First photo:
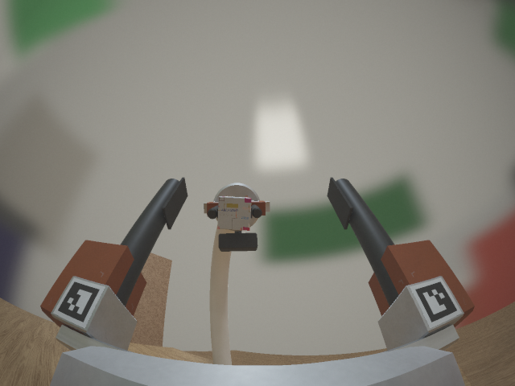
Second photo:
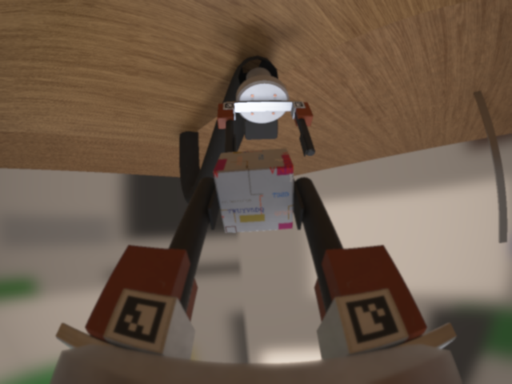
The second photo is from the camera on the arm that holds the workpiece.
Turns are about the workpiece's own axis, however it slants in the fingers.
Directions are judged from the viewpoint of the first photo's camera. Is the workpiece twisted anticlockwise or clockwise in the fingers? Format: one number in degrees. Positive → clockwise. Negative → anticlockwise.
4
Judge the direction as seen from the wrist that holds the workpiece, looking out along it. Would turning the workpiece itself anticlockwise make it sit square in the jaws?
No
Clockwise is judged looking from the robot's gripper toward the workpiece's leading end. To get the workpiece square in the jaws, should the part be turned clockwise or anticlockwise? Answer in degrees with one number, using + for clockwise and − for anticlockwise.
4
